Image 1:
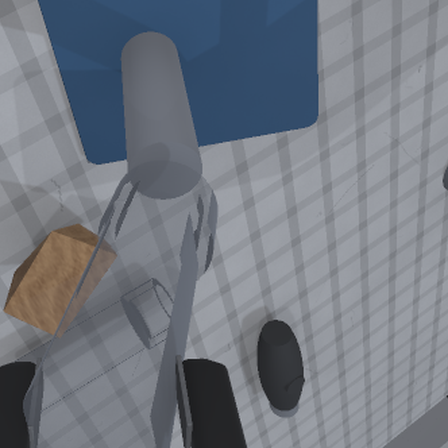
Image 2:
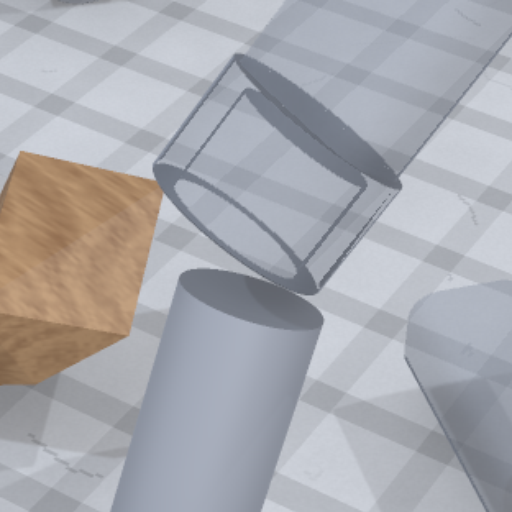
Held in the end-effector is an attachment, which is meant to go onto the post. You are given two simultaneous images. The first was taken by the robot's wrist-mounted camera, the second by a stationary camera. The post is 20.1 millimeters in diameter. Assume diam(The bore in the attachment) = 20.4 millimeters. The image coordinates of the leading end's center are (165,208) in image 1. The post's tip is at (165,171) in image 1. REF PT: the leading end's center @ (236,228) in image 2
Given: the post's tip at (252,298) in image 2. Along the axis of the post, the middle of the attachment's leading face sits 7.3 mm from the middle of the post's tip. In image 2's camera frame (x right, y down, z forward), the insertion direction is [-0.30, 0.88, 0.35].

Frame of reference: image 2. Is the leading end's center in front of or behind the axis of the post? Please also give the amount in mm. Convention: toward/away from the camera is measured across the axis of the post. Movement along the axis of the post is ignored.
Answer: Behind, 4 mm
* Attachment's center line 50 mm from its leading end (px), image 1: (128,329)
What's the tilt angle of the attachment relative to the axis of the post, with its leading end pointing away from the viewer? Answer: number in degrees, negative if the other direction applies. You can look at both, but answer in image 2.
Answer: -1
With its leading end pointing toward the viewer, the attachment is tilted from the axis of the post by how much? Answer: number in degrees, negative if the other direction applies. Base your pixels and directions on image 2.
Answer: 1
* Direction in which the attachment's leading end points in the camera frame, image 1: [0.22, -0.36, 0.91]
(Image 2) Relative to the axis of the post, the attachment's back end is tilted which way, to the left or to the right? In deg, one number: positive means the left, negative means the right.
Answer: -20
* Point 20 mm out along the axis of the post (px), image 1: (172,224)
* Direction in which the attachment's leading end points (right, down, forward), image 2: [-0.61, 0.73, 0.29]
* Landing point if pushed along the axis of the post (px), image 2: (221,278)
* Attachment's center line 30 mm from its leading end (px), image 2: (375,48)
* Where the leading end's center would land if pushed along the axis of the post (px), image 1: (162,190)
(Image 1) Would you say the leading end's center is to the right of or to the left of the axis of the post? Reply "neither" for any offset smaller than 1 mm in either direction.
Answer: Left
